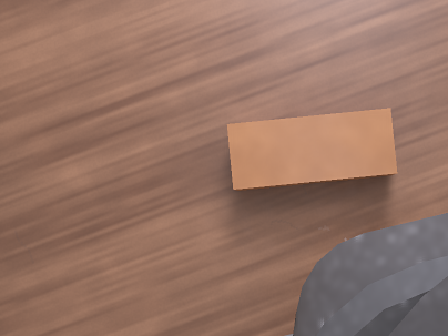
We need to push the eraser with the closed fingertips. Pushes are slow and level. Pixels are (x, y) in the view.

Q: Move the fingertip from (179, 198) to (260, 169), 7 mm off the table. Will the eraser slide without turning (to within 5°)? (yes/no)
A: yes
